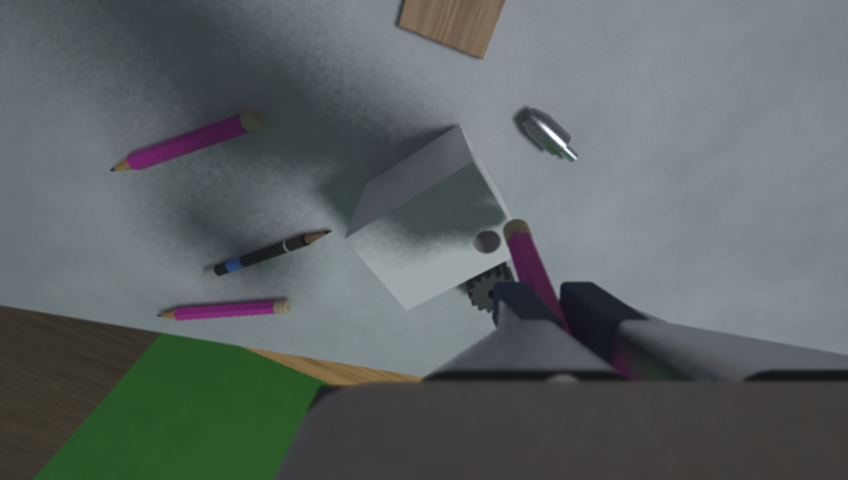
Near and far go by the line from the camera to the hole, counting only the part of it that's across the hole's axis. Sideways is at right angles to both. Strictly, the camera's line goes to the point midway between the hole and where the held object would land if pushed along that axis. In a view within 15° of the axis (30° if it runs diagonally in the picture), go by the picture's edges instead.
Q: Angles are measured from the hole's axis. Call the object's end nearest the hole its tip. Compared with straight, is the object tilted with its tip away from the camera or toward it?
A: It's tilted with its tip toward the camera.
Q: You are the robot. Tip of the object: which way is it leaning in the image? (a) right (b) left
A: a
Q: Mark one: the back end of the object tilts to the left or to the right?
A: left
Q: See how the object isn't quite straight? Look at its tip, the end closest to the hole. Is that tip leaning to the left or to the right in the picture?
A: Right
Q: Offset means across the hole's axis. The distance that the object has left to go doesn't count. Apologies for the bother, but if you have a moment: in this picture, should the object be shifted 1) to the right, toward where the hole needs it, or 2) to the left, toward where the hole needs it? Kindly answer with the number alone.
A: 2
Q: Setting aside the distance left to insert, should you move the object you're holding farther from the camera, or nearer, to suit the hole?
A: Farther
